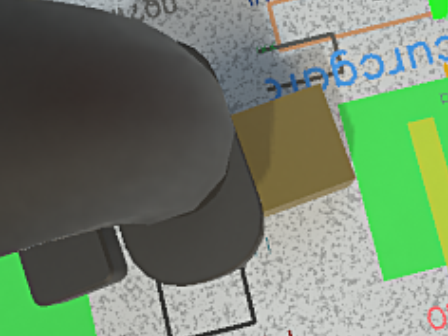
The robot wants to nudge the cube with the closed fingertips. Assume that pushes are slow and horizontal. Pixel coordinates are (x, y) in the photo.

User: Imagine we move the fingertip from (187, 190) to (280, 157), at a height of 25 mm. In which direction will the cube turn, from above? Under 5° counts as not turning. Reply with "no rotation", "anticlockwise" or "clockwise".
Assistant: no rotation
